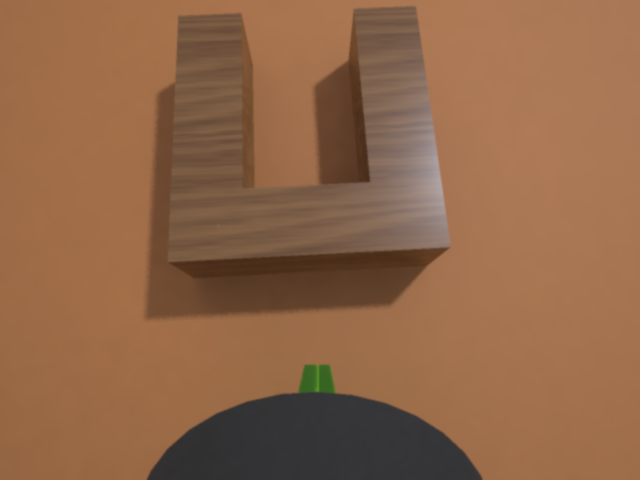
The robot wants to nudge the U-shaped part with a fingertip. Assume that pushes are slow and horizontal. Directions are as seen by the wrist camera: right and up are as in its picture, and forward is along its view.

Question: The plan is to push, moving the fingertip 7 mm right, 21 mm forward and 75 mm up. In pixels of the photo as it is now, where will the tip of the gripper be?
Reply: [335, 175]

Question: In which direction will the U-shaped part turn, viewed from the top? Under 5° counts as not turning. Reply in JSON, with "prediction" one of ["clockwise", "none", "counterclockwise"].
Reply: {"prediction": "counterclockwise"}

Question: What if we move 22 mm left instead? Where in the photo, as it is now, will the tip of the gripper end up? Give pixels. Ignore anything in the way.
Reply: [253, 384]

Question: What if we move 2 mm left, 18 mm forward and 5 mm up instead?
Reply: [311, 354]

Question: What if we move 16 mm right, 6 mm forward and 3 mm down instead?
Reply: [361, 385]

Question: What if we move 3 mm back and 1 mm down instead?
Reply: [317, 389]
